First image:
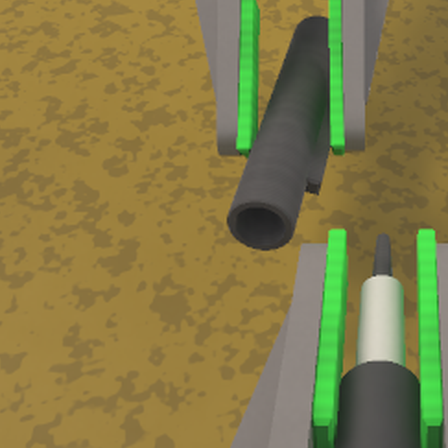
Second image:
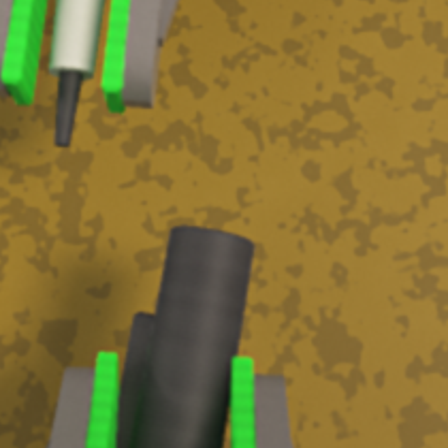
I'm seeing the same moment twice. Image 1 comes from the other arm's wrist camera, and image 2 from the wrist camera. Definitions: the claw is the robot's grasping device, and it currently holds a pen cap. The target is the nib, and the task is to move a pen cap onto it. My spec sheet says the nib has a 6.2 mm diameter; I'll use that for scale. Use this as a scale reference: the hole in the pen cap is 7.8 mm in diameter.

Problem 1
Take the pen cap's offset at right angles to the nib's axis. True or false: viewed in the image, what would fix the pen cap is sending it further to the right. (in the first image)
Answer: True
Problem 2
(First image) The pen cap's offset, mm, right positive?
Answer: -18.0 mm
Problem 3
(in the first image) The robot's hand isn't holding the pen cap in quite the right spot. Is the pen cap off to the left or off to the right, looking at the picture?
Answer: It's off to the left.
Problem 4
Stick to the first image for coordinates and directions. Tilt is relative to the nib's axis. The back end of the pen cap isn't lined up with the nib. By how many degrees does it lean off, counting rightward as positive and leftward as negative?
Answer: +5°
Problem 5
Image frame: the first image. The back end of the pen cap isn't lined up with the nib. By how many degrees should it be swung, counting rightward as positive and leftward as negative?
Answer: -5°
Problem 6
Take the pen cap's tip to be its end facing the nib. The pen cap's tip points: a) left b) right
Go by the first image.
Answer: a
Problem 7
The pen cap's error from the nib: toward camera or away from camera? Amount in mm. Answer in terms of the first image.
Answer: Away from camera, 8.1 mm.
